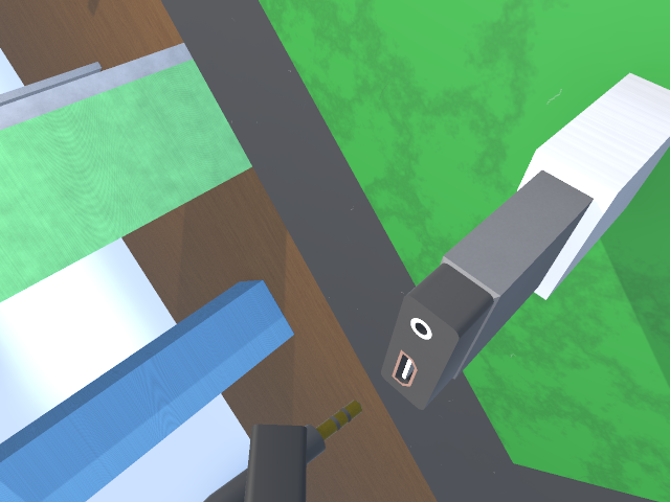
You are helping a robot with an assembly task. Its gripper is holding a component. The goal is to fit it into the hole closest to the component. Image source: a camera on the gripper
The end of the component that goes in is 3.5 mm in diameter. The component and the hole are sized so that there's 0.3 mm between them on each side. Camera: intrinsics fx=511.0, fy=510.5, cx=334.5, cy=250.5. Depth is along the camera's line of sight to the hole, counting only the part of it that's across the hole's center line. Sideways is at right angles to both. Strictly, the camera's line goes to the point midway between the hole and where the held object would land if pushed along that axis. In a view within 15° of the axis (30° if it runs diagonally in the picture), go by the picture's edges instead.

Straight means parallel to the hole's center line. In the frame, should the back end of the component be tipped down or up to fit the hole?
down
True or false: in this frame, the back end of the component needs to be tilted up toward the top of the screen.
False
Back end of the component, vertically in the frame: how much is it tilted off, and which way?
7°, up
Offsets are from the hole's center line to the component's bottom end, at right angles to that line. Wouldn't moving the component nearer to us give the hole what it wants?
Yes
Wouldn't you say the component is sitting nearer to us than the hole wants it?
No
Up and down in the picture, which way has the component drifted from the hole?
Down
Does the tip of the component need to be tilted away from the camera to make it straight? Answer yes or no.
no
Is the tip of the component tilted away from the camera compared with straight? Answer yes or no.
yes
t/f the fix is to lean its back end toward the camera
false
